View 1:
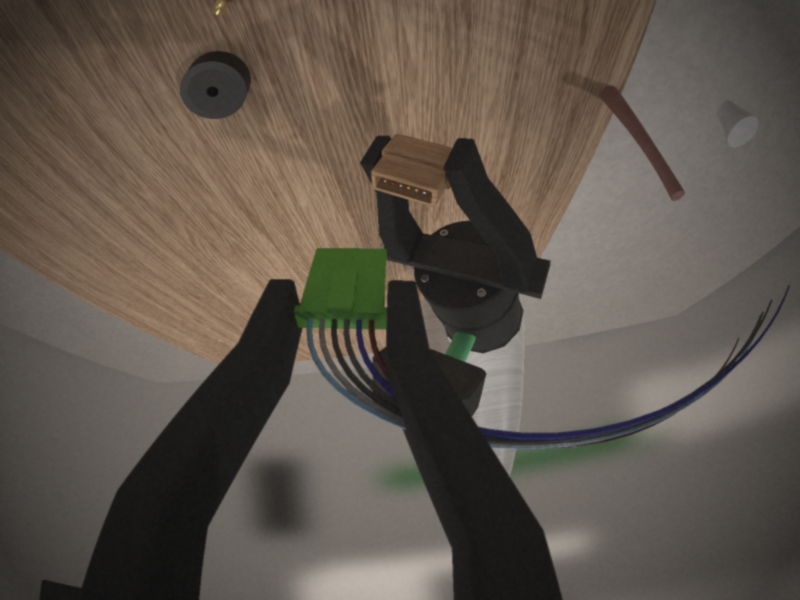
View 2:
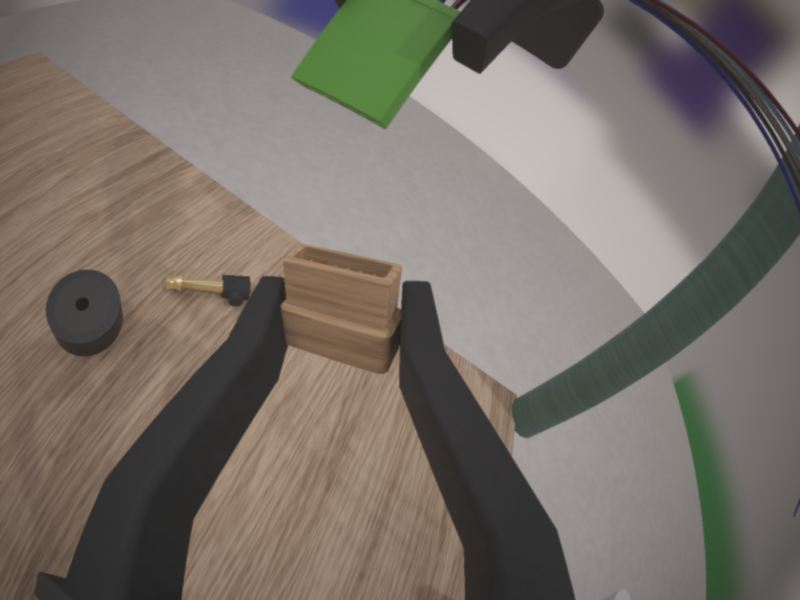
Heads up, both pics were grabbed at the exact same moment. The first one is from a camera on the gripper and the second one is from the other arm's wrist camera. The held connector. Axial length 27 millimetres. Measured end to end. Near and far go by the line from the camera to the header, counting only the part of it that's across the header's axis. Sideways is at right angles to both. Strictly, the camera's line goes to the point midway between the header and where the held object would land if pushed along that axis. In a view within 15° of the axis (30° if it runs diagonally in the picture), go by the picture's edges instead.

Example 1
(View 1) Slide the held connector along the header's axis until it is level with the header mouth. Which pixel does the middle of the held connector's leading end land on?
(395, 185)
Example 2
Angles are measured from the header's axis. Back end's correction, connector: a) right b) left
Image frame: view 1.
b
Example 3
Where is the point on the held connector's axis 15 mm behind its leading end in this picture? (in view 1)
(345, 288)
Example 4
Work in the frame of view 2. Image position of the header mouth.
(341, 261)
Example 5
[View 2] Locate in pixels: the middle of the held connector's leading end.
(336, 101)
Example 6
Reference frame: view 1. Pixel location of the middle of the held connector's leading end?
(351, 255)
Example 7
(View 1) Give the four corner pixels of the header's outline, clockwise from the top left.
(374, 175), (432, 192), (431, 204), (375, 187)
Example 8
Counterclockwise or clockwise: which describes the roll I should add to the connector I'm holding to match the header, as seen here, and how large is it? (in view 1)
Clockwise, 2°.
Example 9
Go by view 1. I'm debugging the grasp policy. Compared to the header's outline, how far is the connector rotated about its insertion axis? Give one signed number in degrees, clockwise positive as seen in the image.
-2°
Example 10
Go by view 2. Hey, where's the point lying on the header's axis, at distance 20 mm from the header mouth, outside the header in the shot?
(344, 167)
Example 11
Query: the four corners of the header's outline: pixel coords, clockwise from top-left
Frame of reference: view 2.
(291, 257), (305, 246), (393, 265), (384, 278)
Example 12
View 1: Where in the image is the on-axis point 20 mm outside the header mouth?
(377, 229)
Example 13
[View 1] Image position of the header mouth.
(402, 189)
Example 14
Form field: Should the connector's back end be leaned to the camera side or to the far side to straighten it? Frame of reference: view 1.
The back end should be leaned 27° to the far side.
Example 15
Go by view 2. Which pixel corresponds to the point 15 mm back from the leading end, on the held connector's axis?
(381, 39)
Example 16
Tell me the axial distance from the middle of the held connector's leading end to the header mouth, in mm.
33
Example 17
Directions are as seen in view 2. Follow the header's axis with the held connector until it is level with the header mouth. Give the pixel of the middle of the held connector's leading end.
(331, 257)
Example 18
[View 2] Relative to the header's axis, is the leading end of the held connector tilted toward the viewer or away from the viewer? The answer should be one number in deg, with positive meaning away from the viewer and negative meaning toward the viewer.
-7
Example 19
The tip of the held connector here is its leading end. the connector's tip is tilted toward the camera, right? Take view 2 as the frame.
yes
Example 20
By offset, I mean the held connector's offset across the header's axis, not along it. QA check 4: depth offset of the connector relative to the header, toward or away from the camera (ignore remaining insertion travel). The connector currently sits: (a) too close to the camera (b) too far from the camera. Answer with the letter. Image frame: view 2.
b
